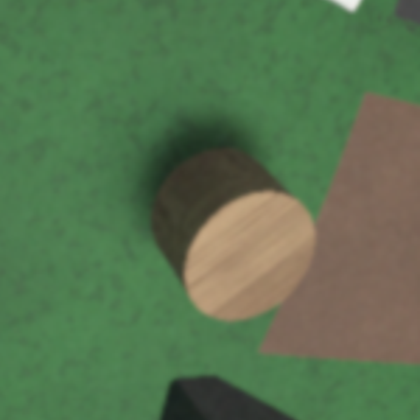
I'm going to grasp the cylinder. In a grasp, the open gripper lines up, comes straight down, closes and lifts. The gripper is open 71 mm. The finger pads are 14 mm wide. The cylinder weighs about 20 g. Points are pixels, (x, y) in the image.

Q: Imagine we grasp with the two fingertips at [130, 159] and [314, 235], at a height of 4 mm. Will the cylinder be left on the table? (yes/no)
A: no
